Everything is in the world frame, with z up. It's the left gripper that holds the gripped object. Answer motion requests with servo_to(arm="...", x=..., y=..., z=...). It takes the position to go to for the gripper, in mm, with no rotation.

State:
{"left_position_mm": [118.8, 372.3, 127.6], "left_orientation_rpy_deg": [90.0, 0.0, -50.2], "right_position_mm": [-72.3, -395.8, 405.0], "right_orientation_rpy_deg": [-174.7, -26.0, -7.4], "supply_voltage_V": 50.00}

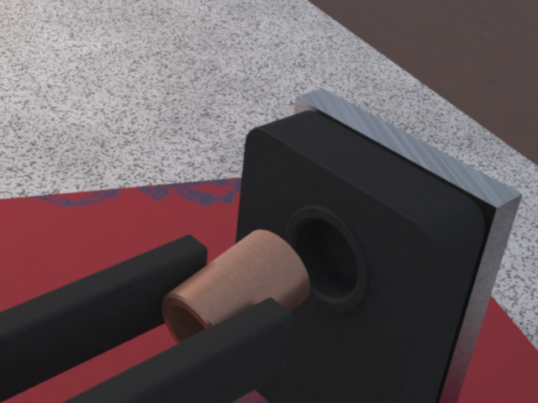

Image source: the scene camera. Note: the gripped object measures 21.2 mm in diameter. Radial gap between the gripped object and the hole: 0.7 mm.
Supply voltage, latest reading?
50.00 V
